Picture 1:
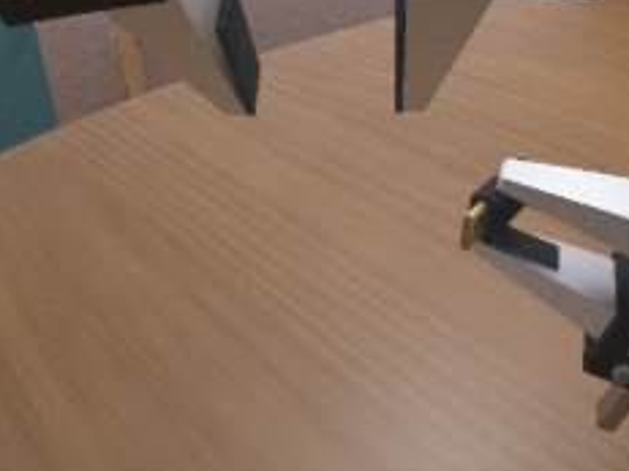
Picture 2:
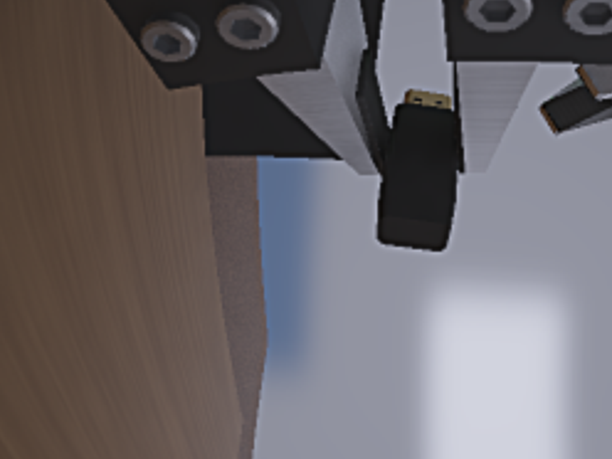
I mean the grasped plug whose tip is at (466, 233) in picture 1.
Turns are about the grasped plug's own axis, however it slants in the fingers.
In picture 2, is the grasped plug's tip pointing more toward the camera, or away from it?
Away
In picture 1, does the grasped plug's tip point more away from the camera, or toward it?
Toward
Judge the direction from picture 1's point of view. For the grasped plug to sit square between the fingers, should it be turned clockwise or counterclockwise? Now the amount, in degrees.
Clockwise, 13°
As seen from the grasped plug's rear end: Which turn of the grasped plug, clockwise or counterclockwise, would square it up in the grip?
Counterclockwise
